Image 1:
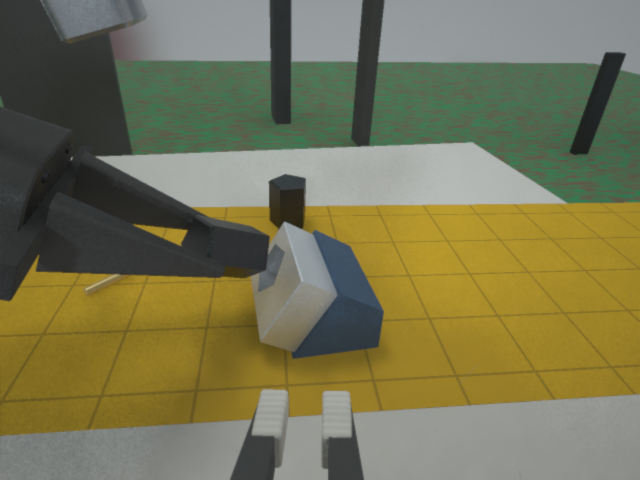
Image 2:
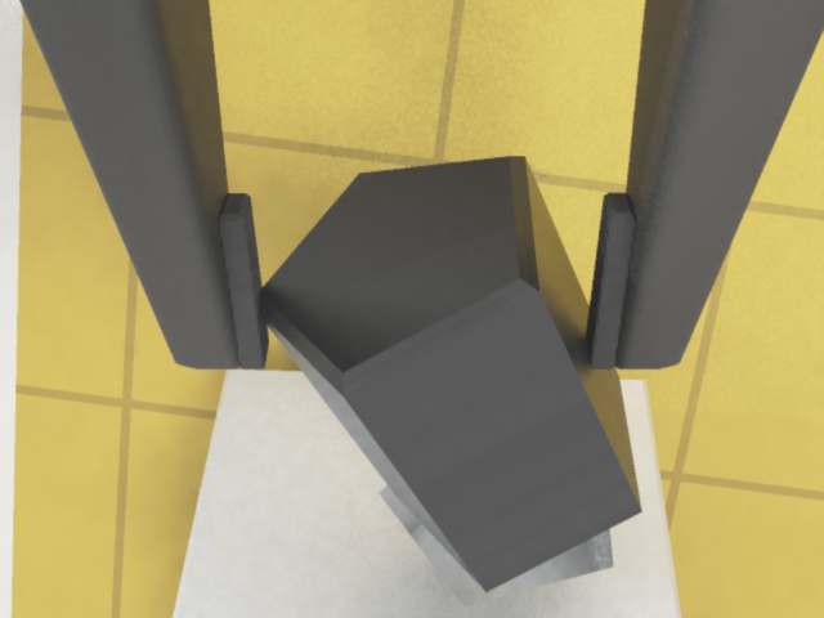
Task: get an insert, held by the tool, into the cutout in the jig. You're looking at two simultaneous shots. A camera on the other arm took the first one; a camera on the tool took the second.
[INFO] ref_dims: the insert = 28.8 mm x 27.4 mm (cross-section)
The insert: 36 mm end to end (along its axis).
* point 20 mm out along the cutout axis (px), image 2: (514, 394)
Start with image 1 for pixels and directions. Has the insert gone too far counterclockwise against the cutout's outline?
Yes
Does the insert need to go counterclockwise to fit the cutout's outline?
No
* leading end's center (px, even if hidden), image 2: (524, 472)
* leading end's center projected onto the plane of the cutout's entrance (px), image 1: (273, 260)
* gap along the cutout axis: 11.8 mm
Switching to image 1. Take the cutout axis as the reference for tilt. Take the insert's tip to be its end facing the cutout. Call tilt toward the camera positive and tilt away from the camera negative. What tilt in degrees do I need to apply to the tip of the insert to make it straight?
+20°
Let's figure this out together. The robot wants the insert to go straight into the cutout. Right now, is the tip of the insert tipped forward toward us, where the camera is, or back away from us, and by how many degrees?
Back away from us, 20 degrees.
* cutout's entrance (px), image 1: (270, 267)
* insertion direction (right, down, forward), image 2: [0.01, 0.69, 0.73]
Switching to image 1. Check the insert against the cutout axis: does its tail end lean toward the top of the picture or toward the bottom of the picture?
down
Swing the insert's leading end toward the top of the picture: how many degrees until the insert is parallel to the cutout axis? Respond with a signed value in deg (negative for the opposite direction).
-11
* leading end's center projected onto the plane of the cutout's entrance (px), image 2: (517, 528)
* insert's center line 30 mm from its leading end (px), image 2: (420, 293)
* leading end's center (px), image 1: (254, 252)
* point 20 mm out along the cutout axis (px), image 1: (237, 254)
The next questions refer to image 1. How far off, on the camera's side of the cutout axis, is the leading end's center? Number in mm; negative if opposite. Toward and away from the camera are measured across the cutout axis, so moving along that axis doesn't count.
+0.7
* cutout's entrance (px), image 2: (504, 497)
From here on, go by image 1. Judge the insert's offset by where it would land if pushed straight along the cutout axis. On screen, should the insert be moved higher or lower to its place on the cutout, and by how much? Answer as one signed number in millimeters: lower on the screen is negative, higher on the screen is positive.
-4.6 mm
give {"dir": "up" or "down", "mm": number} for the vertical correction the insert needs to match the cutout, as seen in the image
{"dir": "down", "mm": 4.6}
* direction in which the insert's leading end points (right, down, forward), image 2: [0.39, 0.65, 0.65]
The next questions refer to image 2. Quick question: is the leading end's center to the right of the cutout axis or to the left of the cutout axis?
right
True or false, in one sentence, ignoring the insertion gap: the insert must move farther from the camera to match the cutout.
True, it must move farther from the camera.
